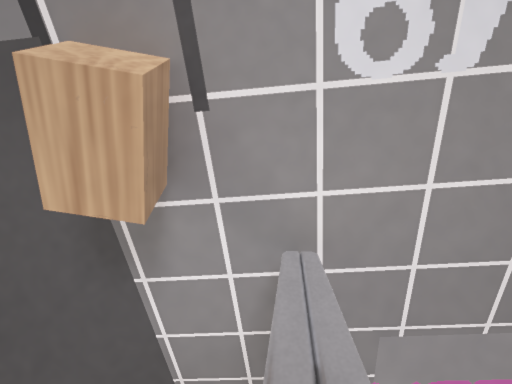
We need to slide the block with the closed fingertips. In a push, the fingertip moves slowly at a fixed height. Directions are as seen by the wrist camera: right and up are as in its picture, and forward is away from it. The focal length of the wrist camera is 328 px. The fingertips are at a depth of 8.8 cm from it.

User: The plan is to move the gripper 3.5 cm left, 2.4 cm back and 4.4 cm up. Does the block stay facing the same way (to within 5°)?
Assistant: No.
